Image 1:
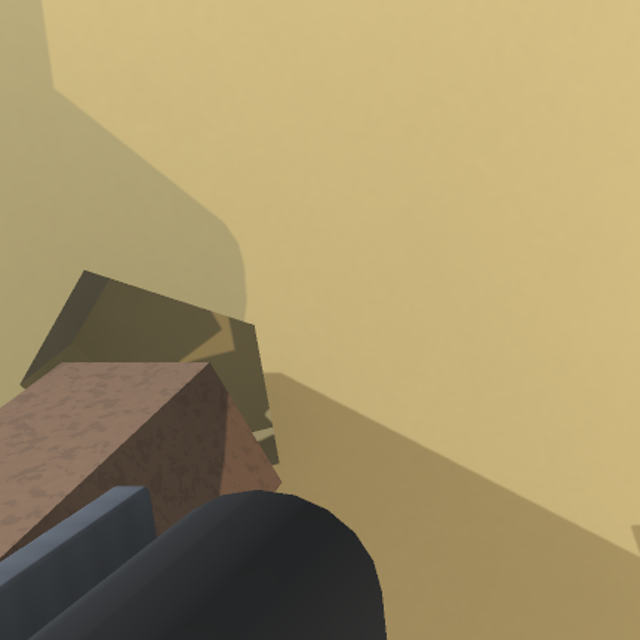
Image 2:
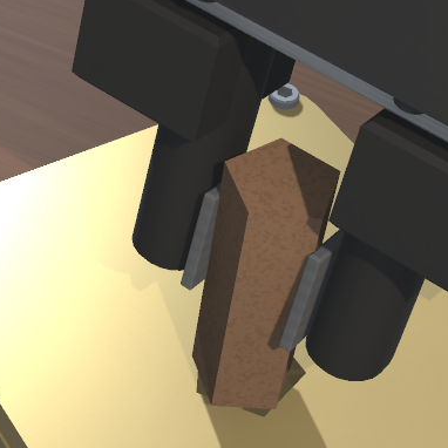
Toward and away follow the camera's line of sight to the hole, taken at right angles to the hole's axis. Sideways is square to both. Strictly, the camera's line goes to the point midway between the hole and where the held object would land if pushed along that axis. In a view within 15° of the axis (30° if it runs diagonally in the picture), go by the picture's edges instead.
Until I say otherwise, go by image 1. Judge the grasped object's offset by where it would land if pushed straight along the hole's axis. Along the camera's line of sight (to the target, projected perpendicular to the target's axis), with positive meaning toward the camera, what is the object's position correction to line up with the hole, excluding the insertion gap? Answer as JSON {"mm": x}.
{"mm": 2}
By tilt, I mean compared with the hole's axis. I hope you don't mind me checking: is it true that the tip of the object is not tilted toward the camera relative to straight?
Yes
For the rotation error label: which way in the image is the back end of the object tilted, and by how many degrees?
Left, 2°
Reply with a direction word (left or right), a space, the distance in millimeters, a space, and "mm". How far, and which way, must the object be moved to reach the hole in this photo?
left 3 mm
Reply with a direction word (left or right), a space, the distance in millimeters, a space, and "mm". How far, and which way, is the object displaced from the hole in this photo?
right 3 mm
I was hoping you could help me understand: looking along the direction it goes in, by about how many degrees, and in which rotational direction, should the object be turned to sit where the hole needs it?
21° clockwise
